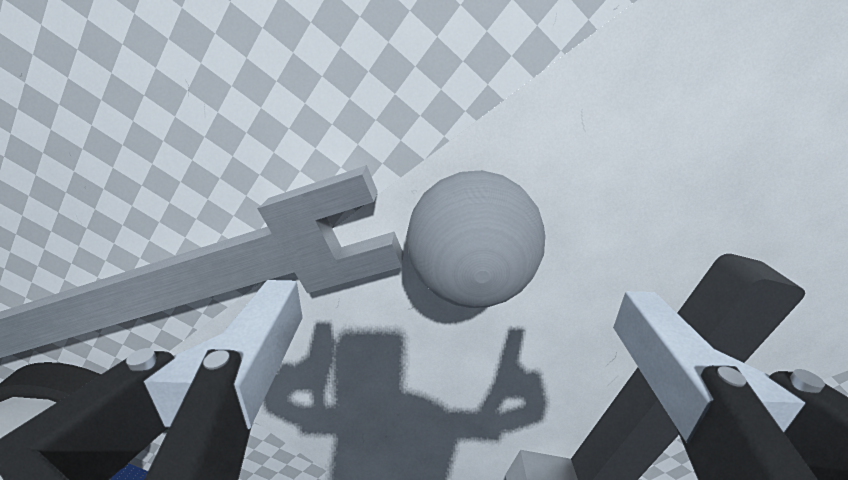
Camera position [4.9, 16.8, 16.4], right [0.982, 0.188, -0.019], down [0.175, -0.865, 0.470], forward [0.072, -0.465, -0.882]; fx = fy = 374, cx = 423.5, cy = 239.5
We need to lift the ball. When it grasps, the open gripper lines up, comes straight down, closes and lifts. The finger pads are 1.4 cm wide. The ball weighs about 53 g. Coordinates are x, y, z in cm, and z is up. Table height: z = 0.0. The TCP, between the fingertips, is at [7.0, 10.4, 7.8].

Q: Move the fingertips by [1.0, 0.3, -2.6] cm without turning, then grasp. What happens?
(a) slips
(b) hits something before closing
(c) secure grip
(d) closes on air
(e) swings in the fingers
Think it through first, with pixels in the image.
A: Open fingertips: [354, 251] and [618, 259]
Their height above the table: 5.2 cm
Way in: clear.
The fingers overlap it by 0.3 cm from their tips.
They meet a corner or a slope.
That's too steep for friction to hold.
Answer: a

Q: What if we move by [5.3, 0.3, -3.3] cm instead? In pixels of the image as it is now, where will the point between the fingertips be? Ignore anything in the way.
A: [595, 266]

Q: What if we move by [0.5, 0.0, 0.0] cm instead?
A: [474, 308]

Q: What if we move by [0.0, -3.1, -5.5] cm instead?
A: [435, 284]

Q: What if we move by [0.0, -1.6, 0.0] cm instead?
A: [447, 346]

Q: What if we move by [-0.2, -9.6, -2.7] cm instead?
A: [403, 429]

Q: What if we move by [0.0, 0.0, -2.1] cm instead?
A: [454, 267]

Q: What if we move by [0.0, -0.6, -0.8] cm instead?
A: [452, 305]

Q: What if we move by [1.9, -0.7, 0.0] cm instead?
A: [515, 334]
